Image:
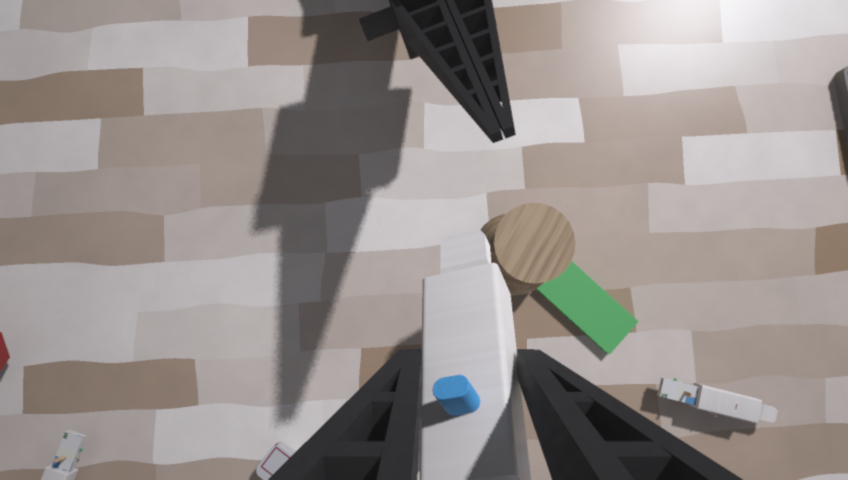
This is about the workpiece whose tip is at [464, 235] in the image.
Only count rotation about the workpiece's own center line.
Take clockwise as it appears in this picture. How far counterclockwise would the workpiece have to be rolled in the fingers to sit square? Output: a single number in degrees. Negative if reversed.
-19.9
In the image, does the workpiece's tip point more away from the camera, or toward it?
Away
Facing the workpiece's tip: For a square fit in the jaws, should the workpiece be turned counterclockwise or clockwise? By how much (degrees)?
Counterclockwise, 19.9 degrees
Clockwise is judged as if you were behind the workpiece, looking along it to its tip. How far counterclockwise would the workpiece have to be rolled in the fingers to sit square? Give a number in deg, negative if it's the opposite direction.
-19.9
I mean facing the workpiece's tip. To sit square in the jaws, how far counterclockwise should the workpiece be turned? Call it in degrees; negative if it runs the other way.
+19.9
